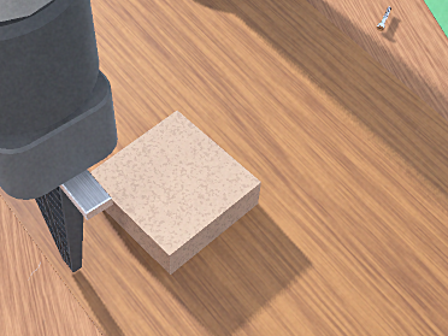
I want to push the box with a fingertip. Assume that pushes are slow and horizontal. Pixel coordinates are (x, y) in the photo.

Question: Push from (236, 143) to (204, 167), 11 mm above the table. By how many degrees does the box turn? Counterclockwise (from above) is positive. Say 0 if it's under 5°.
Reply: 0
